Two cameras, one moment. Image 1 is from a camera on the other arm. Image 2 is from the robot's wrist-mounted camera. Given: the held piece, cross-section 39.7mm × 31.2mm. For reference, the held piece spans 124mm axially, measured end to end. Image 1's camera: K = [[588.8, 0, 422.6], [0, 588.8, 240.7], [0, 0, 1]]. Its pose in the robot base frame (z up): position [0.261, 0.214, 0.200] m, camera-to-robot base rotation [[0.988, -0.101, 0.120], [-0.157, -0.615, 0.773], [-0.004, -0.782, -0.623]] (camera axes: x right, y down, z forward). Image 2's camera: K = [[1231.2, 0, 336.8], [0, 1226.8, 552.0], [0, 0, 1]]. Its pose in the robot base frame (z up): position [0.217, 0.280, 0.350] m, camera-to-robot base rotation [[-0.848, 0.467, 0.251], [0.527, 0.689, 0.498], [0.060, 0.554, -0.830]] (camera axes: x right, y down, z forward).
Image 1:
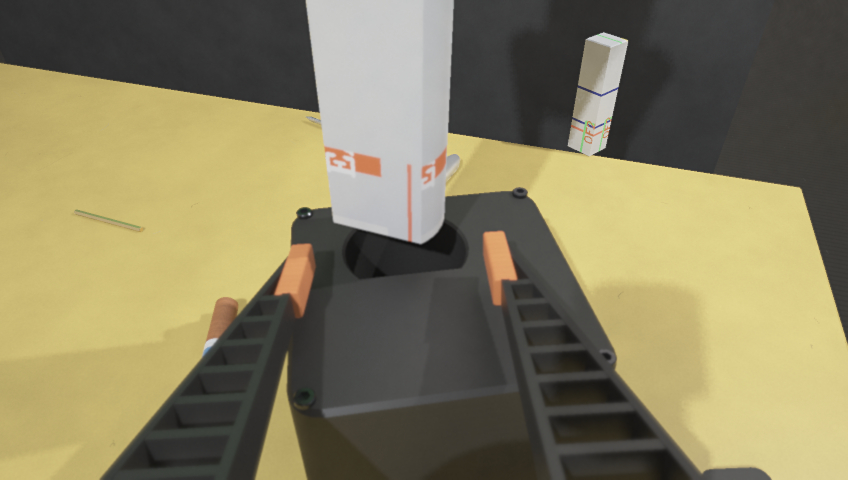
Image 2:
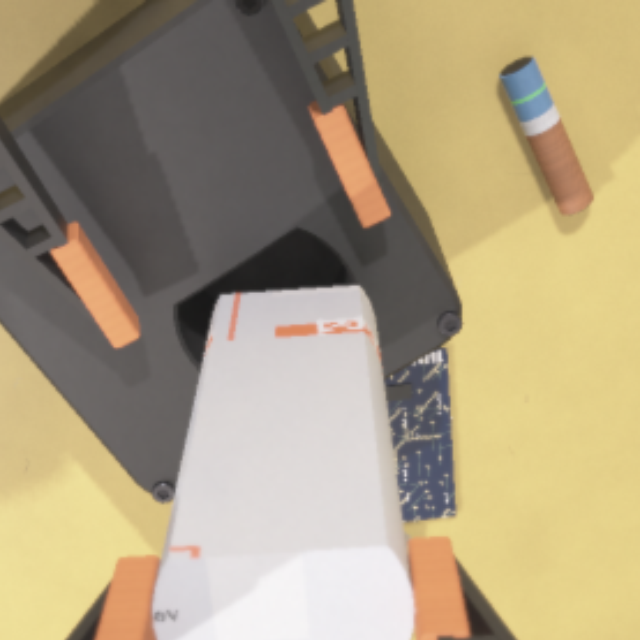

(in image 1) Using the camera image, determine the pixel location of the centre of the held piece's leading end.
(388,212)
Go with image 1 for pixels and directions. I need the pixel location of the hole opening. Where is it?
(405,247)
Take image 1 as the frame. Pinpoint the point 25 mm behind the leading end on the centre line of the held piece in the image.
(386,154)
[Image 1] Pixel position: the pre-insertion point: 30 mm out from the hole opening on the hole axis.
(403,178)
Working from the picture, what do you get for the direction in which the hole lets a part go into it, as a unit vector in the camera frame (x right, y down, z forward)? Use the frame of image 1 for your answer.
[0.00, 0.78, 0.62]
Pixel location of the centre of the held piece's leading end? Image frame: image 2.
(294,335)
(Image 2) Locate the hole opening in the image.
(268,314)
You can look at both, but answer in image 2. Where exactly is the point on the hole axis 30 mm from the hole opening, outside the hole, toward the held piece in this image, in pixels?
(269,366)
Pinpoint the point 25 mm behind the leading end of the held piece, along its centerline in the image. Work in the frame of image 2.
(292,374)
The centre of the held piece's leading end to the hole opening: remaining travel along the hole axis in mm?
14.4 mm
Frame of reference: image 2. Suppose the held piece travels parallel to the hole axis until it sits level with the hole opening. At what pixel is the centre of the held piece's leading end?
(292,312)
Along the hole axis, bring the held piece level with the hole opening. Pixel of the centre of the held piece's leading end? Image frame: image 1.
(390,244)
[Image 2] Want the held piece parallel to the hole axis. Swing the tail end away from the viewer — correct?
Yes
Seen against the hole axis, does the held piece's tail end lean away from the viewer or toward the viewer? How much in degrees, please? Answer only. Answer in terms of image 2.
Toward, 4 degrees
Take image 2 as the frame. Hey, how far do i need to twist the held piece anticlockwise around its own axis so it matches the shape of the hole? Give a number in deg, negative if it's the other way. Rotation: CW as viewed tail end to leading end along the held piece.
+28
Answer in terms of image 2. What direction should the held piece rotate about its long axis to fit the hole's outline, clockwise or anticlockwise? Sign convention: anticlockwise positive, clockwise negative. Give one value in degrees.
+28
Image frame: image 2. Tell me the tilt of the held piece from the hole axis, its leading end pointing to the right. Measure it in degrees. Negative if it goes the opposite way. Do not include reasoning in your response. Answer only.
+2
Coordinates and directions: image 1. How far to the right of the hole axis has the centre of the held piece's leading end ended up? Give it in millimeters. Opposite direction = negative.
-5.6
